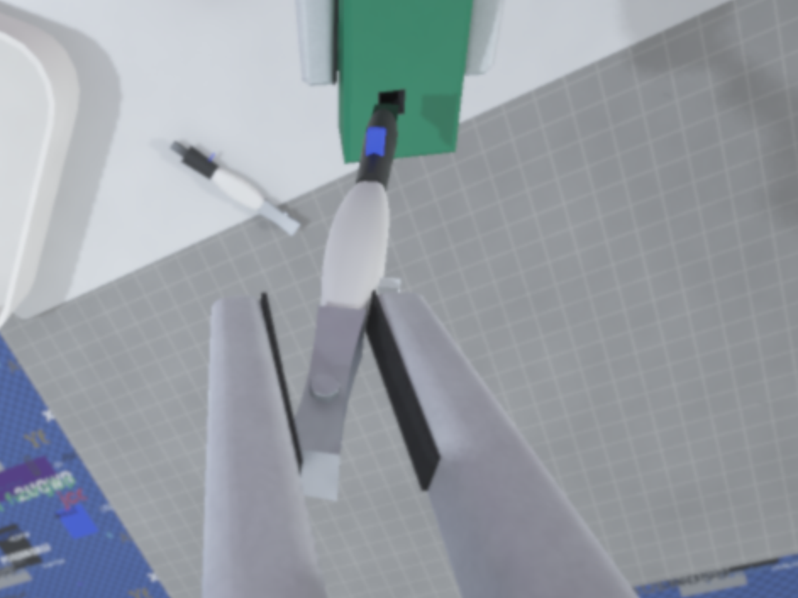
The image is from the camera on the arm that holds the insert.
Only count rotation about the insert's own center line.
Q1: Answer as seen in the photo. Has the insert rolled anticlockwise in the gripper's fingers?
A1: Yes

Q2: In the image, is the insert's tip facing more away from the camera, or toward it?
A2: Away
